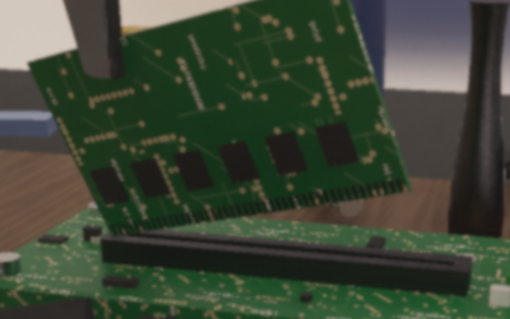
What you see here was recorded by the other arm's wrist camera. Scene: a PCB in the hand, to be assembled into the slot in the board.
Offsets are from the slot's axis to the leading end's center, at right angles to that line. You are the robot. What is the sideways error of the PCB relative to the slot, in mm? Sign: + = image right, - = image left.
-8.7 mm

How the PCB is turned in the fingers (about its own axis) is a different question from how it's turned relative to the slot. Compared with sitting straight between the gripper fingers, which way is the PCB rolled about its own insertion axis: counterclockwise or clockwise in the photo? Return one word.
clockwise

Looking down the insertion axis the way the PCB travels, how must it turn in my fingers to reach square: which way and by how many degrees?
Counterclockwise, 9 degrees

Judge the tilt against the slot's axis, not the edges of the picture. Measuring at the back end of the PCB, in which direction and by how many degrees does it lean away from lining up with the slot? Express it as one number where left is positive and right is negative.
+20°

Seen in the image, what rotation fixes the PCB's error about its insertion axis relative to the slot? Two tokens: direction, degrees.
anticlockwise 10

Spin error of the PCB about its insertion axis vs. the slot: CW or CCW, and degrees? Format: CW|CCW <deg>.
CW 10

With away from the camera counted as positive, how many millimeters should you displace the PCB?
10.8 mm

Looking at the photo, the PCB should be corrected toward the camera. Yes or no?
No

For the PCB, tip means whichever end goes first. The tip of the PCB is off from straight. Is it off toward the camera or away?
away
